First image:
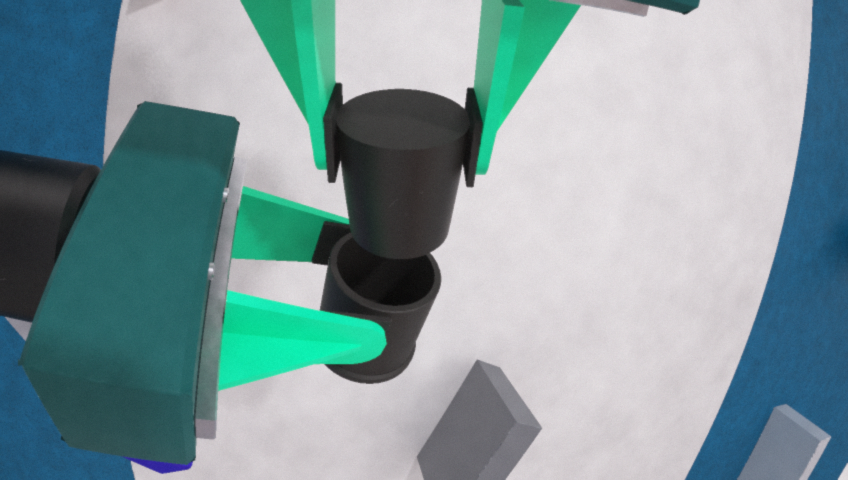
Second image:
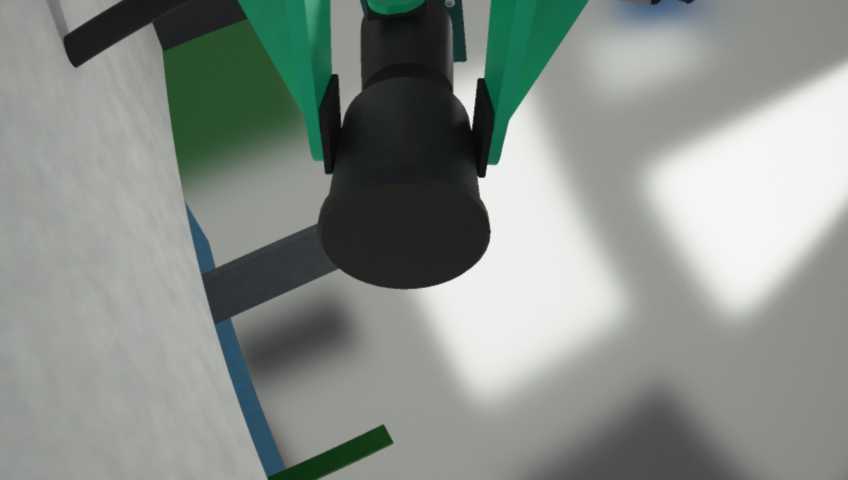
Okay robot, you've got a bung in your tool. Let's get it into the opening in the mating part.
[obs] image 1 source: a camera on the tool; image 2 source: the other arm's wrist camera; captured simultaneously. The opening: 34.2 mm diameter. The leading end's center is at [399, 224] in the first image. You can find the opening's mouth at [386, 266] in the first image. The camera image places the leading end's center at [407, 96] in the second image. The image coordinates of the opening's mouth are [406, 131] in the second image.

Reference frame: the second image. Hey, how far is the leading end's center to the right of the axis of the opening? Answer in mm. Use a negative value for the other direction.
0

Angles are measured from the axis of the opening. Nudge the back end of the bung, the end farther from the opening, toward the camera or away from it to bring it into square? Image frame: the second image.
Away from it

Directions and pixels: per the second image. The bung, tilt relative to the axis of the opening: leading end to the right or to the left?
Right

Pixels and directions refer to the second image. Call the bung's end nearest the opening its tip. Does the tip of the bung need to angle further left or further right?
Further left
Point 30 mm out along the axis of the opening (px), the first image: [408, 197]
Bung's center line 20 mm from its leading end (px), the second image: [407, 58]
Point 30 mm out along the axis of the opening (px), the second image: [408, 81]
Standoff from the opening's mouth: 19 mm
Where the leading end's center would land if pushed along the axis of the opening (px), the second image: [406, 130]
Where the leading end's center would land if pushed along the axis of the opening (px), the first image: [386, 266]
